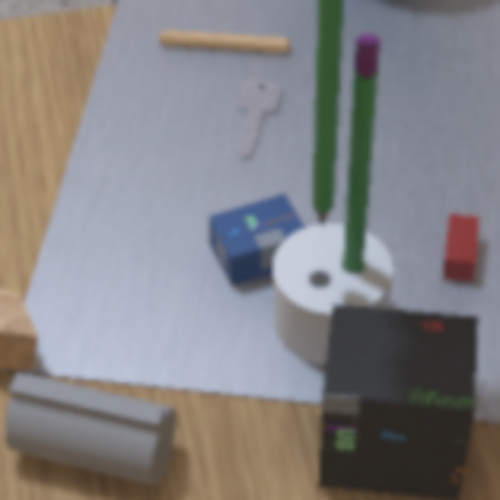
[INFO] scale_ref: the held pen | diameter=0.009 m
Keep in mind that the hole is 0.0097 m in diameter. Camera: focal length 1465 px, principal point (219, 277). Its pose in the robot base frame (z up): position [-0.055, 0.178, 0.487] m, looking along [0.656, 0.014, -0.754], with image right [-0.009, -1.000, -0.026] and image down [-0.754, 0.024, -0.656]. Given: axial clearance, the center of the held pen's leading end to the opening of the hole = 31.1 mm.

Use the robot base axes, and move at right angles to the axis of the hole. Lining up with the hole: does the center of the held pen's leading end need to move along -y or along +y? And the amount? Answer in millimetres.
+y, 0.1 mm

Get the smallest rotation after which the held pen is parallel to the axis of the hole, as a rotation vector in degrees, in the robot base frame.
[0, 0, 0]

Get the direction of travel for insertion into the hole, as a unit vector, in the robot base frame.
[0.00, 0.00, -1.00]

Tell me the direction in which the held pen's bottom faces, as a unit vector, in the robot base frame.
[0.00, 0.00, -1.00]

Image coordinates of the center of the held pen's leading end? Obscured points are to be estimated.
(322, 226)

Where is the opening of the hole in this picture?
(319, 278)

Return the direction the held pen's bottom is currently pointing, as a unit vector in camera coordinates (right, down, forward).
[0.03, 0.66, 0.75]

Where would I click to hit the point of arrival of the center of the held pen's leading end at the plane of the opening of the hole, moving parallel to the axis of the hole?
(320, 278)

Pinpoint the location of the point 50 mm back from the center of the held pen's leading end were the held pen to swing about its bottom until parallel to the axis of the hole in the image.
(325, 133)

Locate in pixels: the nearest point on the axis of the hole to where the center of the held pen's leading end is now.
(321, 226)
